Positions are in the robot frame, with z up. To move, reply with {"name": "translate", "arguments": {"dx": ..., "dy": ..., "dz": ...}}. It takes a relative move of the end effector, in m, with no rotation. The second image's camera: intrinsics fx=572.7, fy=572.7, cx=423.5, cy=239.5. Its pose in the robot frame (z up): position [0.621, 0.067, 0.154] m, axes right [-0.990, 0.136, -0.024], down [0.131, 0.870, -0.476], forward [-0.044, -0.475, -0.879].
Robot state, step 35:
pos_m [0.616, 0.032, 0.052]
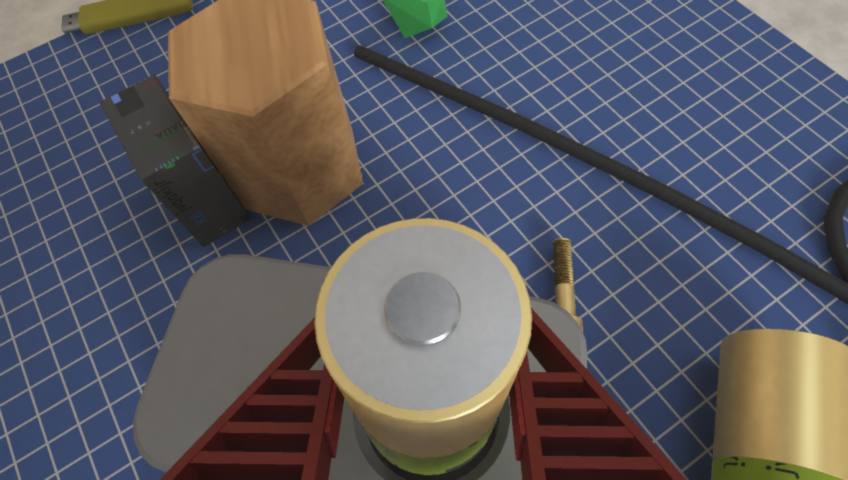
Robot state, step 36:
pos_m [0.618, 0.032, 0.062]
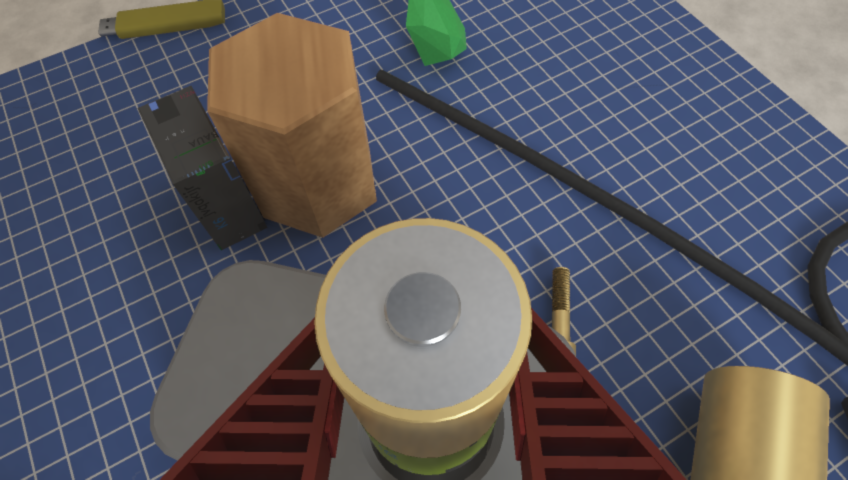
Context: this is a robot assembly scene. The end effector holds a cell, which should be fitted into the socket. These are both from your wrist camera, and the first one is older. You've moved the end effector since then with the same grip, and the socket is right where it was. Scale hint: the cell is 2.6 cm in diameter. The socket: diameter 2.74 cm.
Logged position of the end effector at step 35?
[0.616, 0.032, 0.052]
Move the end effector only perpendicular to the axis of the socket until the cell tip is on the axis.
{"name": "translate", "arguments": {"dx": 0.000, "dy": 0.001, "dz": 0.000}}
